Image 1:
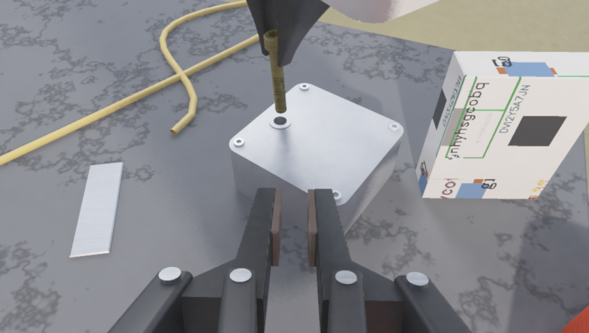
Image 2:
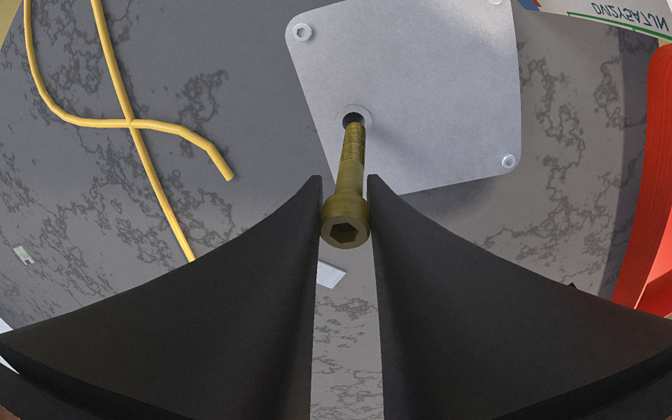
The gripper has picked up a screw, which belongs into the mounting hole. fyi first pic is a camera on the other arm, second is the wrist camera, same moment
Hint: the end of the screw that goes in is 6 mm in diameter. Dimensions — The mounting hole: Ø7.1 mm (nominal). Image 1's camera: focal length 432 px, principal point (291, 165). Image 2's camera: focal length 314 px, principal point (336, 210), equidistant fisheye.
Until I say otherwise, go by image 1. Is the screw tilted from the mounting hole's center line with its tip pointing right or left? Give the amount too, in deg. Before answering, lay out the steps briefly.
Tip at (281, 110)
30 mm back along its center line: (276, 59)
If it were straight, that would be at (280, 59)
The difference has a component of 3.9 px left
At about 2.2 px/mm, that's 3.9 / 2.2 = 1.8 mm
Its tail end leans asin(1.8 / 30) = 3° that way, so its tip points right
Answer: 3° right

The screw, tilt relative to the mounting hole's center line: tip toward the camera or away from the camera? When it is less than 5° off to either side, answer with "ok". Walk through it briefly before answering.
If it were straight, the screw would be seen about 50° from end-on
It's seen about 51° from end-on
Its tail end leans 51 - 50 = 1° away from the camera, so its tip points toward the camera
Answer: ok

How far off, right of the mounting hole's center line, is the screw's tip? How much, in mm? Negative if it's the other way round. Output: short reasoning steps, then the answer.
Tip at (281, 110), mounting hole at (280, 120)
Gap along the axis ≈ 7.3 mm
Pushed straight in, it lands at (281, 121)
Its miss has a component of 1.1 px right
Scale that way ≈ 1.93 px/mm
Offset = 1.1 / 1.93 = 0.6 mm
Answer: 0.6

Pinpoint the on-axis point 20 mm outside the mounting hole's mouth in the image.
(279, 89)

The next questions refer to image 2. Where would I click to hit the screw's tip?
(355, 131)

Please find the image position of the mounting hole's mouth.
(353, 122)

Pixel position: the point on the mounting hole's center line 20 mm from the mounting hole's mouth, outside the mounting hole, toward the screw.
(353, 150)

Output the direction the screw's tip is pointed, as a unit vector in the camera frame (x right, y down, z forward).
[0.10, -0.63, 0.77]

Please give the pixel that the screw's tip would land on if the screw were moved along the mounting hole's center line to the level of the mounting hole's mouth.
(355, 122)

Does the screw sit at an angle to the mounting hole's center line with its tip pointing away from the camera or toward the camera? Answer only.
toward
